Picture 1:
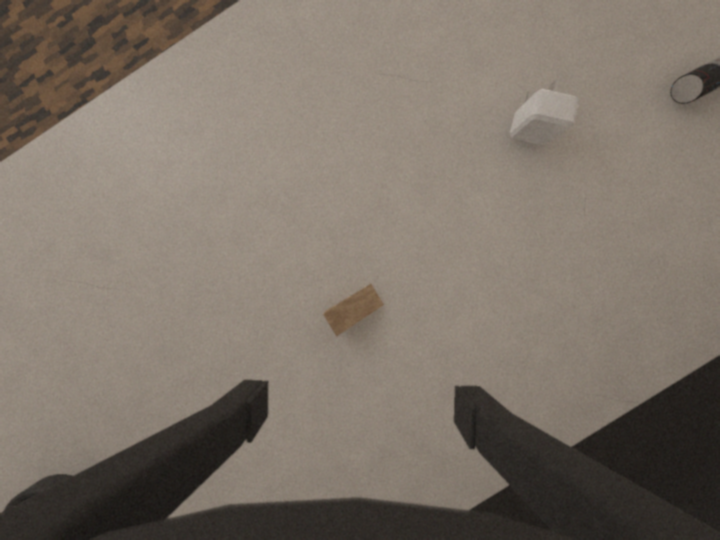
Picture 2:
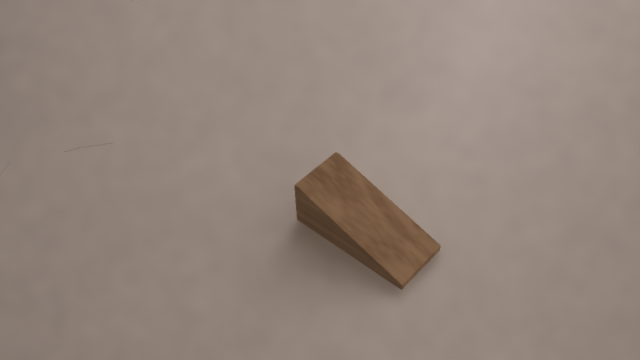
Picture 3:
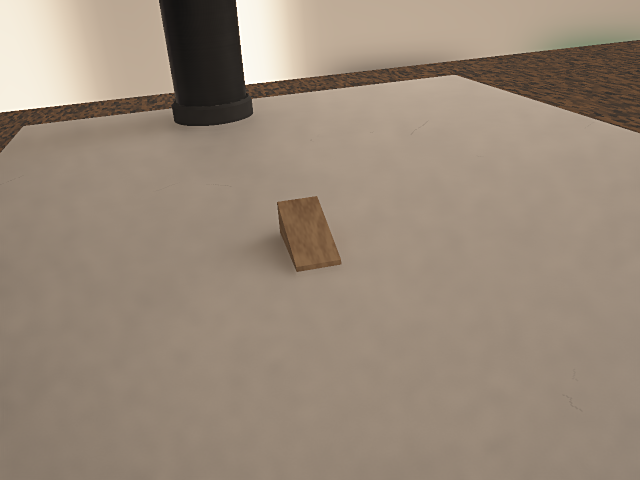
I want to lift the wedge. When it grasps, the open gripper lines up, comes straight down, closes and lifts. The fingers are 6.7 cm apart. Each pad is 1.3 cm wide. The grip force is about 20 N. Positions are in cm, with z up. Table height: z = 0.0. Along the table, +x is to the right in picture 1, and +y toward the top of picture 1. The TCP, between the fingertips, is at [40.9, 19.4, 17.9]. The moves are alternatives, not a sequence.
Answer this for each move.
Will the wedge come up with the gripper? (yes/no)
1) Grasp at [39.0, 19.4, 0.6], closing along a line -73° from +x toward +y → yes
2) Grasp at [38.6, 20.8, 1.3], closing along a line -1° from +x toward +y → no
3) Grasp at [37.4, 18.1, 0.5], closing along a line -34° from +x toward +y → no
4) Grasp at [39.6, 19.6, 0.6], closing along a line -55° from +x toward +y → yes
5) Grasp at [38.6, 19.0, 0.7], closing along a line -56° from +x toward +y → yes
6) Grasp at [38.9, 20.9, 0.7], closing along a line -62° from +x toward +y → yes
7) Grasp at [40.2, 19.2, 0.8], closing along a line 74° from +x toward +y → no
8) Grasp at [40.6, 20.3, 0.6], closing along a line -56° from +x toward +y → yes
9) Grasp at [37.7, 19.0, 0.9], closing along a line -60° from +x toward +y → yes
